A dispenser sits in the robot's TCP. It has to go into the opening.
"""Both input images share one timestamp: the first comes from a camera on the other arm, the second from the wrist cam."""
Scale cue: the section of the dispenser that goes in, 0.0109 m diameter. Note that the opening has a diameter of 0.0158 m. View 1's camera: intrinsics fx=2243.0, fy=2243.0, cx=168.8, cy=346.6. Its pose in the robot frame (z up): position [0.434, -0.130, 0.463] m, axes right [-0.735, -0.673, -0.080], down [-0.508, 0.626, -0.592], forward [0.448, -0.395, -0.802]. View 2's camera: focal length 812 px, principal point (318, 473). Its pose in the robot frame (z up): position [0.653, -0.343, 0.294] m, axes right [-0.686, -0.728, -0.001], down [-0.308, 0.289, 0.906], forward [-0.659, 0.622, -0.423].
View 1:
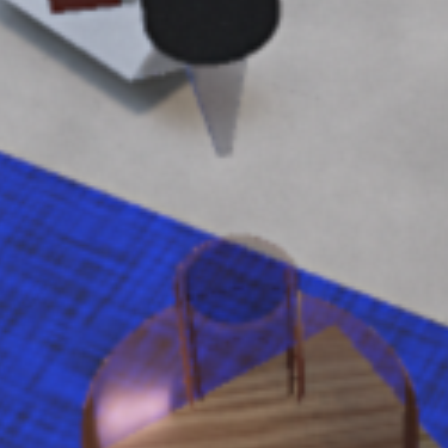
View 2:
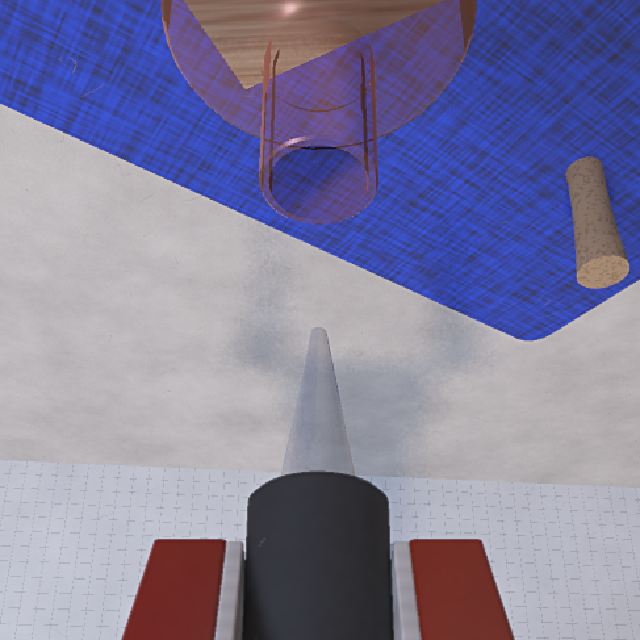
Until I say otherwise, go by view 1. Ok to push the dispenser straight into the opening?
Yes. It's lined up and straight, so guide it straight in.
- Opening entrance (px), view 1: (236, 282)
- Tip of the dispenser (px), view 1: (224, 151)
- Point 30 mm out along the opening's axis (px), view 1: (224, 149)
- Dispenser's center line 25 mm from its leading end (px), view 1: (212, 25)
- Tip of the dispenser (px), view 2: (318, 331)
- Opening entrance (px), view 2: (318, 184)
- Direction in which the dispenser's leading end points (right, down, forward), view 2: [0.00, -0.91, 0.42]
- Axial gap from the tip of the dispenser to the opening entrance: 28.6 mm
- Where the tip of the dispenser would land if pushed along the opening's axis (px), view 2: (318, 180)
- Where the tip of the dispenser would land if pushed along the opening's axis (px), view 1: (235, 277)
